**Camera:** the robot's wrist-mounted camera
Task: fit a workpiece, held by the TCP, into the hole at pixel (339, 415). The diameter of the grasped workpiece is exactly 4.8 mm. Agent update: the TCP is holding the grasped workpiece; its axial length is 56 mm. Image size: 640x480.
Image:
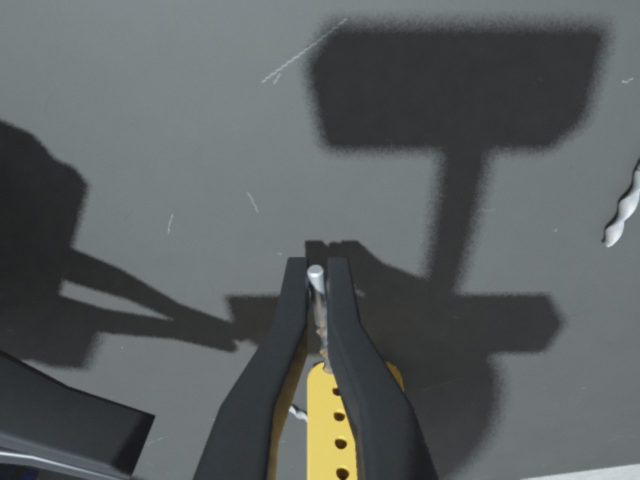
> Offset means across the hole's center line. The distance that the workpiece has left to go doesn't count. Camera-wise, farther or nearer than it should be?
Farther

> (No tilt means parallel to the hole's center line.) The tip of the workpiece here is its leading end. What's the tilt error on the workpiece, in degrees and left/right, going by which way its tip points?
4.4° right

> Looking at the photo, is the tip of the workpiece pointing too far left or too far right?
It's pointing too far right.

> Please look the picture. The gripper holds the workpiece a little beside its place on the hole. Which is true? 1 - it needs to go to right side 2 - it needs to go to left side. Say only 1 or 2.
1

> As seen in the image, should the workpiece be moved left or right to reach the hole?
Right

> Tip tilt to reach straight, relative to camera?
2.6° away from the camera.

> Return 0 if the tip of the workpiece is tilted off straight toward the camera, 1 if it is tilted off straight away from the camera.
0
